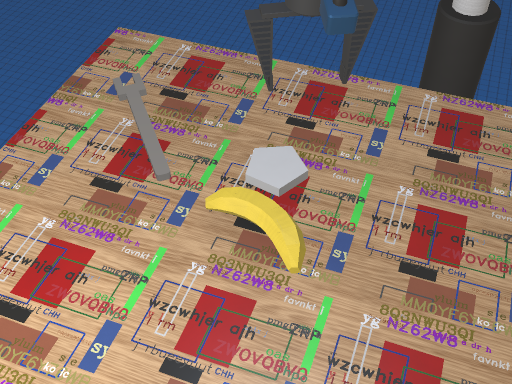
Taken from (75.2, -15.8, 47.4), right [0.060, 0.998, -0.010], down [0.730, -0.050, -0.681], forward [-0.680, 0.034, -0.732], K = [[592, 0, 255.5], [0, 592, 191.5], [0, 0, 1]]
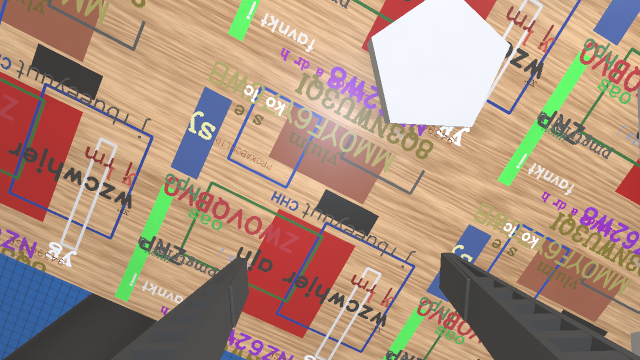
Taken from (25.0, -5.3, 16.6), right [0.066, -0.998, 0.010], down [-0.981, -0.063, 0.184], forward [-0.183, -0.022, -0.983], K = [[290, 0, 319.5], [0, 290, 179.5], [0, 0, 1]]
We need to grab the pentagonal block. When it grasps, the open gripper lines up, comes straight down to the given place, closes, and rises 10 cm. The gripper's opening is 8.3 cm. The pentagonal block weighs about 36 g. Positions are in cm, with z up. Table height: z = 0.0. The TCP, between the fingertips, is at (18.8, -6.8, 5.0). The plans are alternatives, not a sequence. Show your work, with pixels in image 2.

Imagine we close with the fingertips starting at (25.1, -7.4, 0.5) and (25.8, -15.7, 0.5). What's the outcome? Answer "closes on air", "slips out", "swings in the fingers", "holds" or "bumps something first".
Open fingertips: (356, 126) and (507, 122)
Their height above the table: 0.5 cm
Way in: clear.
The fingers overlap it by 0.8 cm from their tips.
Width at the pads: 4.7 cm
Once gripped, the pads press on it about 20° from head-on.
Weight: about 36 g
Center of mass: (433, 67), 2.7 cm horizontally from the middle of where it's gripped
The pads can hold that.
Answer: holds

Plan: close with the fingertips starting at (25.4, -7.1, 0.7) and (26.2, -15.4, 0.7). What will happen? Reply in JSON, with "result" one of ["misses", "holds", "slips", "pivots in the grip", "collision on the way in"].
Open fingertips: (352, 119) and (505, 115)
Their height above the table: 0.7 cm
Way in: clear.
The fingers overlap it by 0.6 cm from their tips.
Width at the pads: 5.0 cm
Once gripped, the pads press on it about 20° from head-on.
Weight: about 36 g
Center of mass: (433, 67), 2.5 cm horizontally from the middle of where it's gripped
The pads can hold that.
Answer: {"result": "holds"}

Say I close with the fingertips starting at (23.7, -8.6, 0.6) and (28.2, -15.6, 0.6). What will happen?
Open fingertips: (375, 154) and (514, 78)
Their height above the table: 0.6 cm
Way in: clear.
The fingers overlap it by 0.7 cm from their tips.
They meet a corner or a slope.
That's too steep for friction to hold.
Answer: It slips out as the fingers close.

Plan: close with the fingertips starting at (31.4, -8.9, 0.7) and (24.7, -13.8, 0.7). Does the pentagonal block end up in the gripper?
Open fingertips: (397, 0) and (472, 141)
Their height above the table: 0.7 cm
Way in: clear.
The fingers overlap it by 0.6 cm from their tips.
Width at the pads: 6.5 cm
Once gripped, the pads press on it head-on.
Weight: about 36 g
Center of mass: (433, 67), 0.3 cm horizontally from the middle of where it's gripped
The pads can hold that.
Answer: Yes

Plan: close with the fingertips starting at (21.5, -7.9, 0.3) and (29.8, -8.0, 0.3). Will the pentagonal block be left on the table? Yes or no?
Open fingertips: (358, 190) and (375, 36)
Their height above the table: 0.3 cm
Way in: a finger hits the pentagonal block at (394, 31).
Answer: Yes
